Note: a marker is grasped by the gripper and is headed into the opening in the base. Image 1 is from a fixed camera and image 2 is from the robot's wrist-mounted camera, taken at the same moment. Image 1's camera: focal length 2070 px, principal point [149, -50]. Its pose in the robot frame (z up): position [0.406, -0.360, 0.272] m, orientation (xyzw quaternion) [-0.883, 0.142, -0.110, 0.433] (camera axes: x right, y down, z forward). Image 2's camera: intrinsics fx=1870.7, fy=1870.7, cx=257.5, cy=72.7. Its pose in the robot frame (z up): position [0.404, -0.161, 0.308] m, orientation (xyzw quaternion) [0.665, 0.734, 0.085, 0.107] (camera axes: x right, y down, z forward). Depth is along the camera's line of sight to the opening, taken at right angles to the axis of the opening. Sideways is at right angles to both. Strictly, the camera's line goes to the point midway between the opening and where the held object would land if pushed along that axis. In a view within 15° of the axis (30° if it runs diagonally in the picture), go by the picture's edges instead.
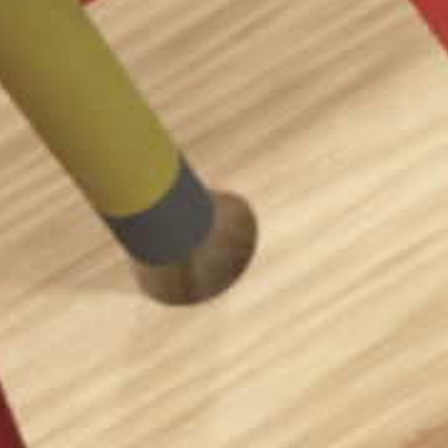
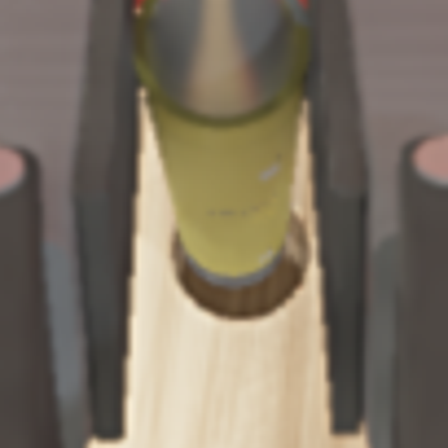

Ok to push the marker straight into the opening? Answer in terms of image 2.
Yes. It's lined up and straight, so push it straight in.
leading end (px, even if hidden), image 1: [170, 225]
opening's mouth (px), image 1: [192, 245]
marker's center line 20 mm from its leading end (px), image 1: [114, 148]
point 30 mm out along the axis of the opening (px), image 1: [111, 129]
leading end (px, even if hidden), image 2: [233, 236]
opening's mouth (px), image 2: [240, 250]
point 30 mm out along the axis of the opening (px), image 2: [239, 220]
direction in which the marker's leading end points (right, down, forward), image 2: [0.00, 0.23, 0.97]
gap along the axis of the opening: 7.5 mm
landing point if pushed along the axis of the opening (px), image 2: [234, 243]
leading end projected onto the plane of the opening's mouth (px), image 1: [189, 253]

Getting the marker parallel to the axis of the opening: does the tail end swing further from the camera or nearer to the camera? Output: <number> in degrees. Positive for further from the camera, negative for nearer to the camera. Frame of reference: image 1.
0.1

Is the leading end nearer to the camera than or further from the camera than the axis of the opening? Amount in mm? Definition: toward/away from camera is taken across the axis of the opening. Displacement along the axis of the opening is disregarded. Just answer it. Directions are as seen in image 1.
0.9 mm nearer
